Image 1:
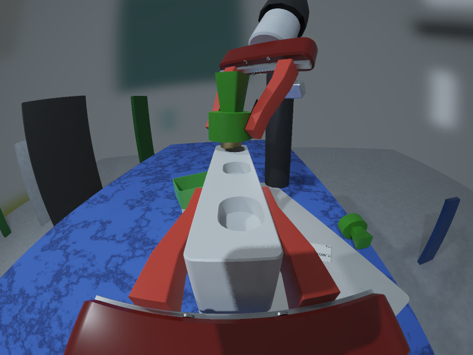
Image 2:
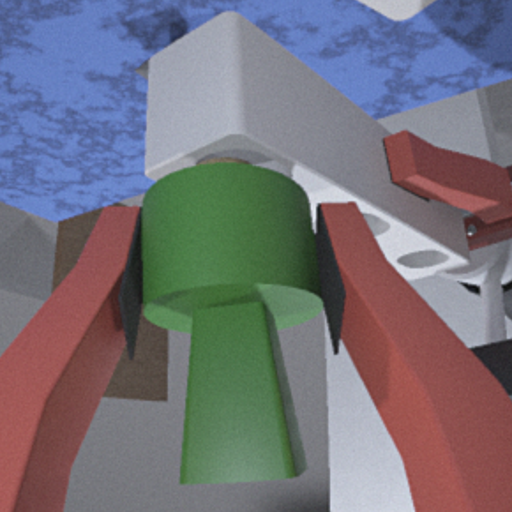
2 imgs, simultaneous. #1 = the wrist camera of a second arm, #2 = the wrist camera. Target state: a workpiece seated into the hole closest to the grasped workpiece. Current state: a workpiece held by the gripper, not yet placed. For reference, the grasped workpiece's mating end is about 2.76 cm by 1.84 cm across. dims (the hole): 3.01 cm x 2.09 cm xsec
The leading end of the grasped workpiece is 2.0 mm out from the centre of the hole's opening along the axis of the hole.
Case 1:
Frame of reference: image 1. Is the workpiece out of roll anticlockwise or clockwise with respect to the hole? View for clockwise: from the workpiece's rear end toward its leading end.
clockwise
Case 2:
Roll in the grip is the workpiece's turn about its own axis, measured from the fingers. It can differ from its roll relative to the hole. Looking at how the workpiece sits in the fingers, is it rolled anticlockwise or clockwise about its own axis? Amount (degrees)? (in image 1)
anticlockwise, 12 degrees
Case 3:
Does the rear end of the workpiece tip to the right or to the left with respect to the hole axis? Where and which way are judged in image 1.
right
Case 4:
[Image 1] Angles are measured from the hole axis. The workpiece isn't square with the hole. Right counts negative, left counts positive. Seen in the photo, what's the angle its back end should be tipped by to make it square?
2°
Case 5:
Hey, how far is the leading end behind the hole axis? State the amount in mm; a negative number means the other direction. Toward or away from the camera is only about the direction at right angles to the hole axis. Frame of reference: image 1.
4
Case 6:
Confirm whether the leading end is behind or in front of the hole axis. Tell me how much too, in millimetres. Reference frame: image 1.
behind, 4 mm
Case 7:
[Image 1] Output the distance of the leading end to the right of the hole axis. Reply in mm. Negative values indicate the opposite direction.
-4
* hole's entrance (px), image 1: (234, 148)
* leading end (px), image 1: (231, 146)
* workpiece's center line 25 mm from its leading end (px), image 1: (231, 123)
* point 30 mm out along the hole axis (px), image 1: (234, 120)
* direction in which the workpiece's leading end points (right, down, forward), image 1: [-0.02, 0.92, 0.38]
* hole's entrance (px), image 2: (244, 173)
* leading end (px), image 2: (225, 179)
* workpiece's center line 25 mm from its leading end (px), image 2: (232, 267)
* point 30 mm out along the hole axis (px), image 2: (250, 279)
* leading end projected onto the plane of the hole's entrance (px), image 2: (225, 173)
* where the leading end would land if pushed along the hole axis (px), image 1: (231, 148)
